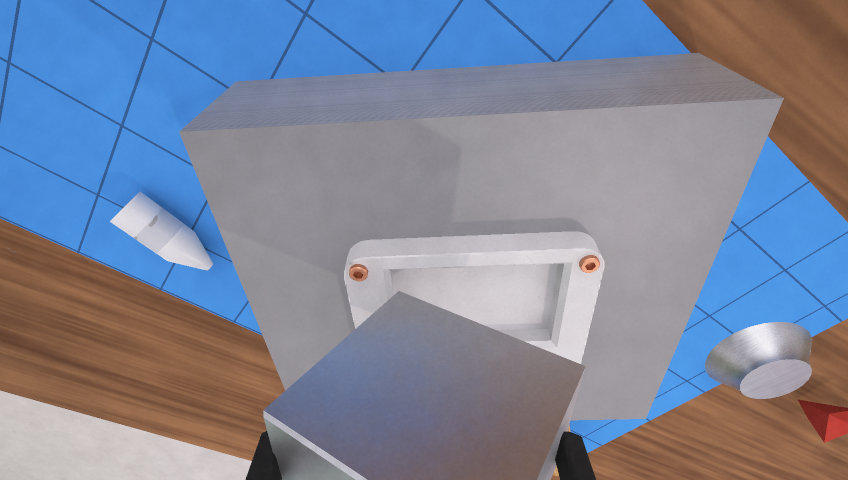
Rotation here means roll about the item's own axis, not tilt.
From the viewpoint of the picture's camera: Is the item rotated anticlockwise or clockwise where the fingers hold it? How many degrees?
0 degrees
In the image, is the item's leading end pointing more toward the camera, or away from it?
Away
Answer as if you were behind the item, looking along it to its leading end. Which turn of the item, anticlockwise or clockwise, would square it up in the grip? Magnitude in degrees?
0 degrees
